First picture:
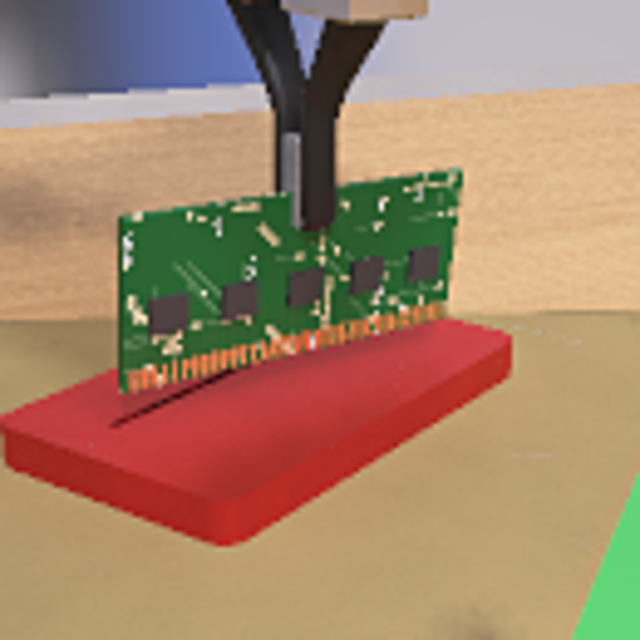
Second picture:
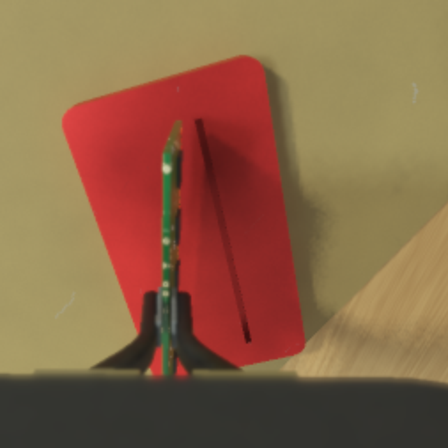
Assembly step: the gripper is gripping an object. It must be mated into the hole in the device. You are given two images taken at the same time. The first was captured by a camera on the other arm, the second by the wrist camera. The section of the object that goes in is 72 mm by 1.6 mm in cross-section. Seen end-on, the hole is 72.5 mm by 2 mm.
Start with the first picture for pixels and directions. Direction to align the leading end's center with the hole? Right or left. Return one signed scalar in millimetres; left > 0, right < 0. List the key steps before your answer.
Leading end at [295, 351], hole at [248, 363]
Gap along the axis ≈ 7.0 mm
Pushed straight in, it lands at [296, 387]
Its miss has a component of 47.0 px right
Scale that way ≈ 5.36 px/mm
Offset = 47.0 / 5.36 = 8.8 mm
Final answer: 8.8
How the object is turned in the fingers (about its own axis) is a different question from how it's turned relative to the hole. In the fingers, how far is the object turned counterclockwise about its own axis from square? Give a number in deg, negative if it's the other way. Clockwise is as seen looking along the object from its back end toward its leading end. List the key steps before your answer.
Across its leading end, its midline runs from [127, 391] to [436, 318]
Square in the fingers, that would run from [127, 391] to [436, 318]
So it's rolled about 0°
Final answer: 0
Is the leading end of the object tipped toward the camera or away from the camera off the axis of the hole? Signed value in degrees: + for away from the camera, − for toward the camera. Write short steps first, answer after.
If it were straight, the object would be seen about 69° from end-on
It's seen about 66° from end-on
Its back end leans 69 - 66 = 3° toward the camera, so its leading end points away from the camera
Final answer: 3
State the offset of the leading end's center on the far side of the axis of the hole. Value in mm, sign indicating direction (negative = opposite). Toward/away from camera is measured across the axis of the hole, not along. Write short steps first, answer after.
The first picture: leading end at [295, 351], hole at [248, 363]
The second picture: leading end at [176, 254], hole at [226, 245]
Let g be the gap along the axis, d the offset away from the first picture's camera, and s the offset to the right in the first picture
s ≈ 8.8 mm
In the first picture it looks 1.9 mm out along the axis: 0.93 g + 0.37 d - 0.01 s = 1.9
In the second picture it looks -14.3 mm across the axis (right is positive): 0.61 d - 0.79 s = -14.3
Solving: g = 6.9 mm, d = -12.0 mm
Final answer: -12.0
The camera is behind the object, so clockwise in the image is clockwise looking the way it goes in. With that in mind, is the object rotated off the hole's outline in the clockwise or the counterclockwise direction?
It's rotated off in the clockwise direction.
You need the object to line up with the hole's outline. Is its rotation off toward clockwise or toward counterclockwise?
It's off toward clockwise.
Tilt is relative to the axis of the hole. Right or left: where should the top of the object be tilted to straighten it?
left
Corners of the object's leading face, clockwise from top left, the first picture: [125, 389], [433, 317], [438, 320], [130, 393]
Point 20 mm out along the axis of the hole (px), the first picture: [246, 262]
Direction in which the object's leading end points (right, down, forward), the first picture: [-0.12, 0.88, 0.46]
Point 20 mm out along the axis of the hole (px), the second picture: [234, 275]
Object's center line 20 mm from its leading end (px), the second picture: [169, 290]
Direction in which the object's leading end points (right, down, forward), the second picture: [0.09, -0.53, 0.84]
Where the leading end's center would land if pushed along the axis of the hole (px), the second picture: [175, 244]
